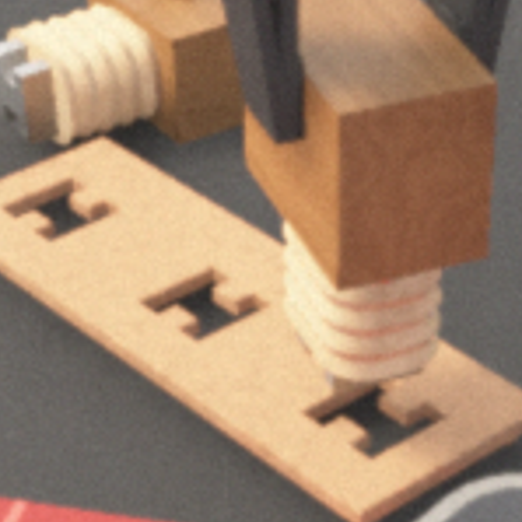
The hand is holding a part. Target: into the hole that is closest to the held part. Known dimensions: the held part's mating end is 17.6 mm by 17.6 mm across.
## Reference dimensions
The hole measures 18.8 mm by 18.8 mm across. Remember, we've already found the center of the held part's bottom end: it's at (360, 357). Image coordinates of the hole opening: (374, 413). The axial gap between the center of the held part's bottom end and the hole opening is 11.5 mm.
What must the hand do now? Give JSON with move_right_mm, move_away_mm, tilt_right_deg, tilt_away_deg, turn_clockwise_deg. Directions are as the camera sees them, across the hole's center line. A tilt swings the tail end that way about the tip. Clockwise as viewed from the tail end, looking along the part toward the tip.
{"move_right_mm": 2.5, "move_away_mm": -1.5, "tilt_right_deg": -2, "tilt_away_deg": 2, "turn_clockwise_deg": -19}
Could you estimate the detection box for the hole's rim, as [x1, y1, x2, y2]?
[307, 375, 443, 453]
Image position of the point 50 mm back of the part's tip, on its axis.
(364, 118)
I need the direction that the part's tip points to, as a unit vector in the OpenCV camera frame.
[0.00, 0.84, 0.55]
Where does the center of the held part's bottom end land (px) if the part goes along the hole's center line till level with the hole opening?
(361, 408)
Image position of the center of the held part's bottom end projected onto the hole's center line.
(374, 361)
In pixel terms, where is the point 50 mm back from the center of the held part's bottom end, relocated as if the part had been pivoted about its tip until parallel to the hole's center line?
(355, 113)
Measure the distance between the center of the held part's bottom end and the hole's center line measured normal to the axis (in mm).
2.9 mm
